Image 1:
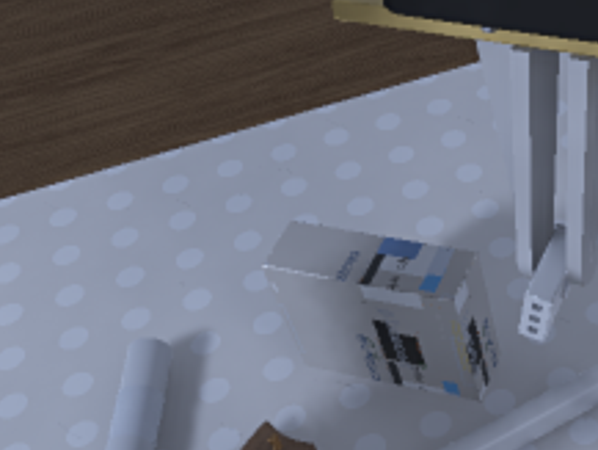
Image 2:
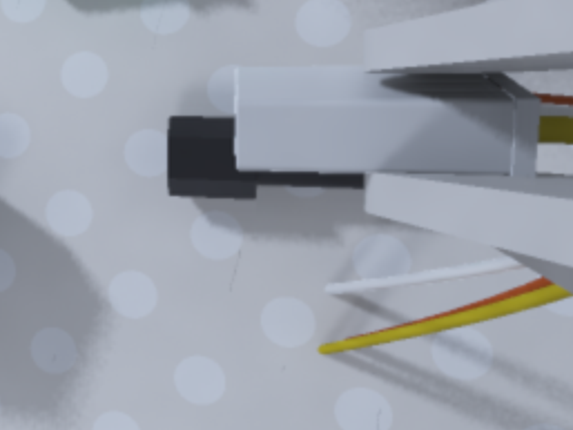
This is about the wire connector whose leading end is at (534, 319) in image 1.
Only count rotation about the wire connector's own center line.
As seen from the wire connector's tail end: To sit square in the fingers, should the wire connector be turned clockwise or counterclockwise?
Clockwise
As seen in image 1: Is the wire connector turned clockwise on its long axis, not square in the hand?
Yes
